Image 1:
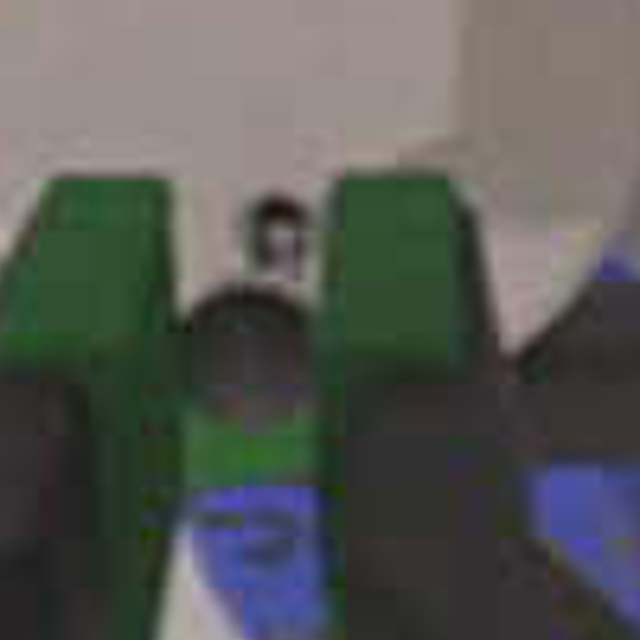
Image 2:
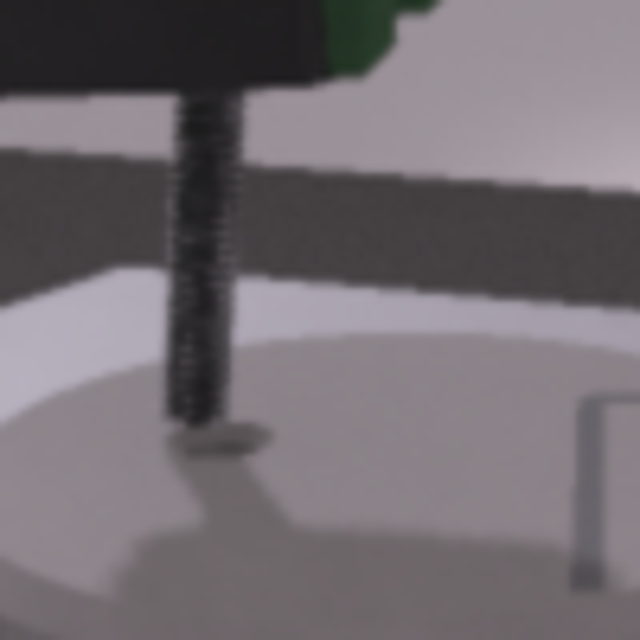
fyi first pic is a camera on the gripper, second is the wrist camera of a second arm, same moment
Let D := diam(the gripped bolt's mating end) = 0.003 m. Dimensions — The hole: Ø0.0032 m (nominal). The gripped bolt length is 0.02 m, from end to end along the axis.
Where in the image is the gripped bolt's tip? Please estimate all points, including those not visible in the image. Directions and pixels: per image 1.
[278, 251]

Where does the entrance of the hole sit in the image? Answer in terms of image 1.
[278, 226]

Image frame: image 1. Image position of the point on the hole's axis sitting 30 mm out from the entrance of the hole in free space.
[231, 468]

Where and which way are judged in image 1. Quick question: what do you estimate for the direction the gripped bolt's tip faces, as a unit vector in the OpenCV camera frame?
[-0.01, -0.19, 0.98]

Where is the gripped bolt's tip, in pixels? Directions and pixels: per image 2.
[194, 416]

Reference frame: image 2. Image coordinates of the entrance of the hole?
[220, 439]

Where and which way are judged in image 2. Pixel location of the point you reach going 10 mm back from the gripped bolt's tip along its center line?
[206, 182]

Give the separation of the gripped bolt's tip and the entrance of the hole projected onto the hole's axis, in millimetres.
1.0 mm

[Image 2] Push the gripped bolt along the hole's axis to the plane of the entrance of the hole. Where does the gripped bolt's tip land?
[195, 439]

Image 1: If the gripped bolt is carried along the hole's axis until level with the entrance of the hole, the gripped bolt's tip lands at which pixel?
[279, 245]

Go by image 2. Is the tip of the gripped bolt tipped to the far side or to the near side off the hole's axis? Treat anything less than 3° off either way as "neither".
neither

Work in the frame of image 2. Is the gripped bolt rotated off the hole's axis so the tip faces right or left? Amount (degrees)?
Left, 6°

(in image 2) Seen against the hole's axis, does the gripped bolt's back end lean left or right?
Right

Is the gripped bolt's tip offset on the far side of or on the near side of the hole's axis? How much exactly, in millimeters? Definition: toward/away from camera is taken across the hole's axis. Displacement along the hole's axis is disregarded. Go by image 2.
Far side, 0.2 mm

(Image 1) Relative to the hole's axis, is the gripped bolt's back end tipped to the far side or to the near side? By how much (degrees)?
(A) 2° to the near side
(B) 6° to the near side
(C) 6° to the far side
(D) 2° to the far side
B

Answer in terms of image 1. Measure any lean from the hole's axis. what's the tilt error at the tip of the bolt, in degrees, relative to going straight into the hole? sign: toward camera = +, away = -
-6°
